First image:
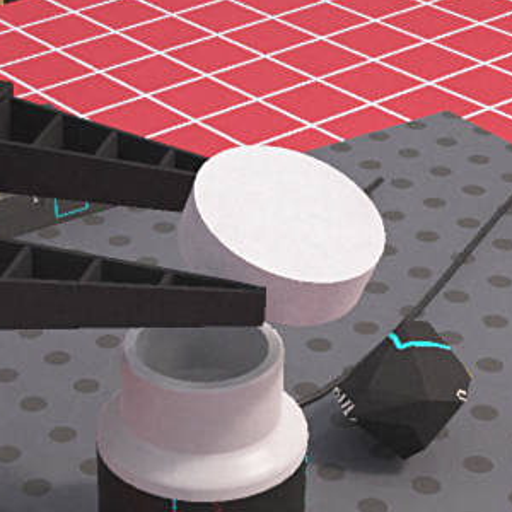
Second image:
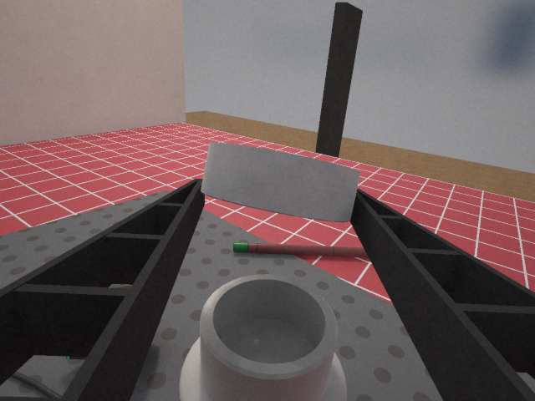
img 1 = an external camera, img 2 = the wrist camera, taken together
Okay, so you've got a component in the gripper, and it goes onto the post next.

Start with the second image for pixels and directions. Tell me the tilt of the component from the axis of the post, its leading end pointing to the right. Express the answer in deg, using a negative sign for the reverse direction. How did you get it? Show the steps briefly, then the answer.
Leading end at (275, 205)
10 mm back along its center line: (281, 173)
If it were straight, that would be at (277, 174)
The difference has a component of 3.4 px to the right
At about 3.29 px/mm, that's 3.4 / 3.29 = 1.0 mm
Its rear end leans asin(1.0 / 10) = 6° that way, so its leading end points to the left
=> -6
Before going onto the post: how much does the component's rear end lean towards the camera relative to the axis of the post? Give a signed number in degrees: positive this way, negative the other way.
-20
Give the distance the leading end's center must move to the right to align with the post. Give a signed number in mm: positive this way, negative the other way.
1.4
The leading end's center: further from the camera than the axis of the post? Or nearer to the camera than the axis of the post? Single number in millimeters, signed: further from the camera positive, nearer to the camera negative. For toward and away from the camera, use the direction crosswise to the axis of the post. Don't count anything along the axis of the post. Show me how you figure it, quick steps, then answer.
The second image: leading end at (275, 205), post at (269, 314)
The first image: leading end at (270, 255), post at (201, 345)
Let g be the gap along the axis, d the offset away from the second image's camera, and s the offset to the right in the second image
s ≈ -1.4 mm
In the second image it looks 32.1 mm out along the axis: 0.73 g + 0.69 d + 0.01 s = 32.1
In the first image it looks 21.5 mm out along the axis: 0.84 g - 0.19 d - 0.5 s = 21.5
Solving: g = 28.5 mm, d = 16.4 mm
=> 16.4
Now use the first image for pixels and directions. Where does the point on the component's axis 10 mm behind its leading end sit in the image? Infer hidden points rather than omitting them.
(283, 225)
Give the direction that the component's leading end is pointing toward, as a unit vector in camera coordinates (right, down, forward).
[-0.22, 0.72, 0.66]
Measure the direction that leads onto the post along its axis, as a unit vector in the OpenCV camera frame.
[0.04, 0.88, 0.48]
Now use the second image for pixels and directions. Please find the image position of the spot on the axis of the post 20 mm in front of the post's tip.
(274, 258)
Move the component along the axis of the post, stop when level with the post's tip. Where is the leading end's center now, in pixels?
(268, 279)
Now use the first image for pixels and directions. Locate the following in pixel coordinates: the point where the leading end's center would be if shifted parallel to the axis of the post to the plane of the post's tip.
(267, 355)
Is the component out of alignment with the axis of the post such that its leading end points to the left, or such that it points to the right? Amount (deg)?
17° left
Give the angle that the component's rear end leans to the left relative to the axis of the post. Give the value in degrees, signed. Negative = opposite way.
-17
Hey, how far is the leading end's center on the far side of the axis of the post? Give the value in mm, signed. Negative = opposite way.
-4.1
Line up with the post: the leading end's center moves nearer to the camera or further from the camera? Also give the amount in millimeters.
4.1 mm further
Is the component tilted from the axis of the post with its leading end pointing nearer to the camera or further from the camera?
further
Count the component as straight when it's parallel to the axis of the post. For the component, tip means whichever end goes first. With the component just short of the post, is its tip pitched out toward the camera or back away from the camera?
Back away from the camera
